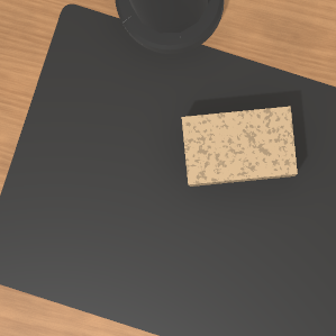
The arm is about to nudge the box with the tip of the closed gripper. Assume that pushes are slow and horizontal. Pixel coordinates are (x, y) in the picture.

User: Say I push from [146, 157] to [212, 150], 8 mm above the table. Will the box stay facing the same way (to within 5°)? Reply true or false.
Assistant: true
